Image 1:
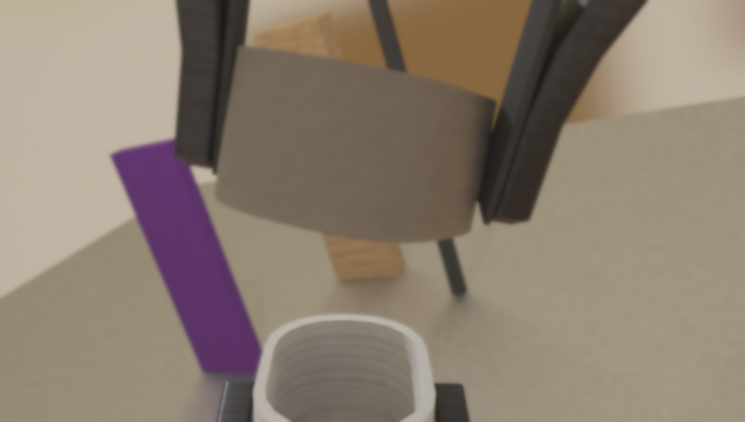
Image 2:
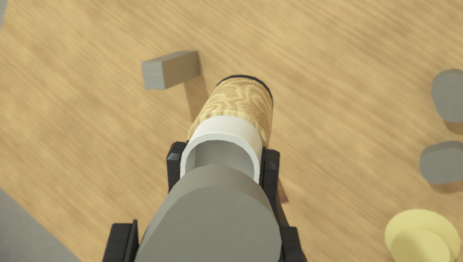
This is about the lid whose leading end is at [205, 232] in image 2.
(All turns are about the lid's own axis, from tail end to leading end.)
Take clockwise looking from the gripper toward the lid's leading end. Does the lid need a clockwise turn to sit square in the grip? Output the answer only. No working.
No
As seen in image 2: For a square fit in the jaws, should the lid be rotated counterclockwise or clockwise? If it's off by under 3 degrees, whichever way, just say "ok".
Counterclockwise
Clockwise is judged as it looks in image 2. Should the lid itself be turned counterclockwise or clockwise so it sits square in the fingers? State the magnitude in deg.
Counterclockwise, 31 degrees
